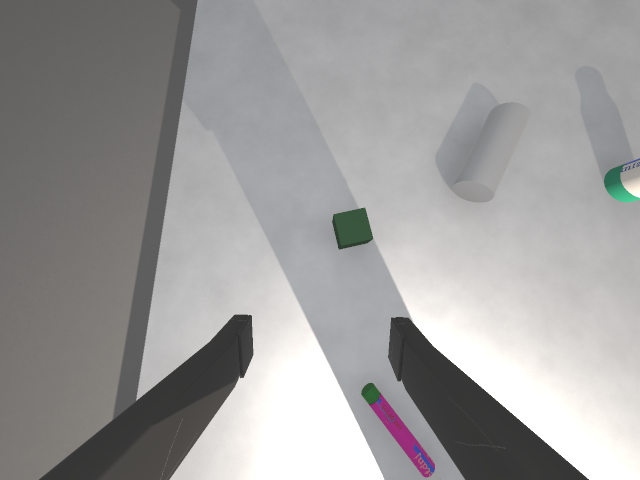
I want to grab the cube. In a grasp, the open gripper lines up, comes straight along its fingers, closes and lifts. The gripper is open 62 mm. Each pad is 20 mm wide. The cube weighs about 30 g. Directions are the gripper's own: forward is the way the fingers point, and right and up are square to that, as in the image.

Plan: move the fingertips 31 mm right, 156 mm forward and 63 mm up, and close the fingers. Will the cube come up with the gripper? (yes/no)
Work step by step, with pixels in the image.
Open fingertips: (322, 193) and (382, 194)
Their height above the table: 22 mm
Way in: clear.
Between the pads: nothing. They close 3 mm to the side of it.
Answer: no

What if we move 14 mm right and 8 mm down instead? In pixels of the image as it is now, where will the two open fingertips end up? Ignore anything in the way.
(284, 352) and (419, 354)

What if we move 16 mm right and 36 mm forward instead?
(296, 300) and (400, 302)

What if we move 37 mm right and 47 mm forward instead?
(331, 293) and (427, 295)

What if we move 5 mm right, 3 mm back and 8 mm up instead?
(260, 321) and (402, 324)
